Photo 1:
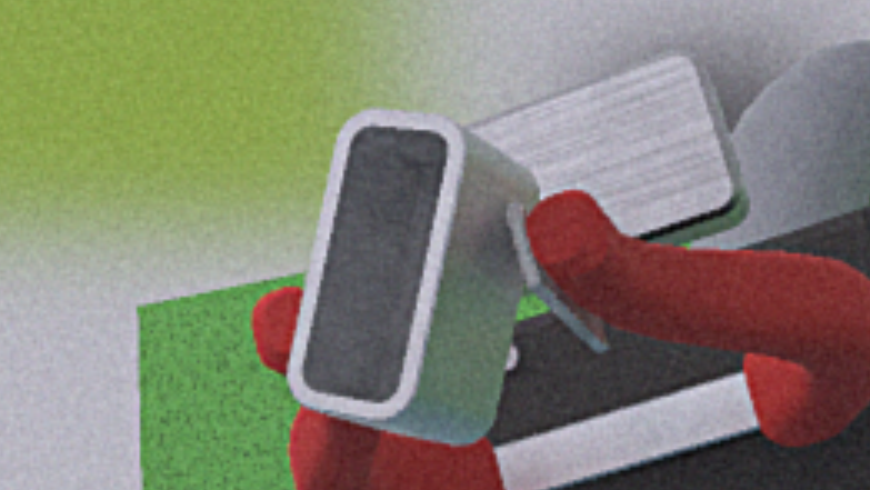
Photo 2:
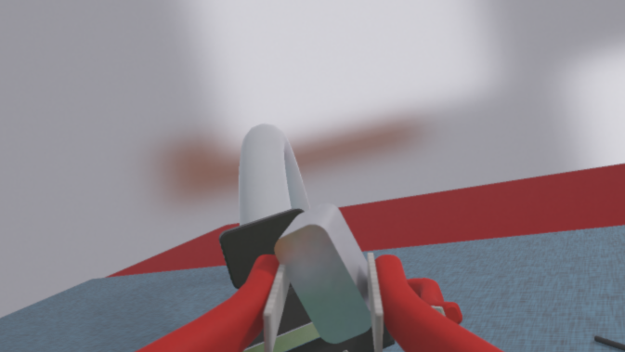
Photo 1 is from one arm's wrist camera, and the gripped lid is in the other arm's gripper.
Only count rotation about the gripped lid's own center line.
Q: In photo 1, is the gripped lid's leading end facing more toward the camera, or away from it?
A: Toward
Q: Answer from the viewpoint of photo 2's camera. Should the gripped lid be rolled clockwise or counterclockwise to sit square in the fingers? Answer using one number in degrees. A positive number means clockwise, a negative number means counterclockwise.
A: 28
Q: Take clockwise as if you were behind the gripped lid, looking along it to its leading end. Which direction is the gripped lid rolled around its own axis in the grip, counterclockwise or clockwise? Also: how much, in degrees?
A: Counterclockwise, 28 degrees
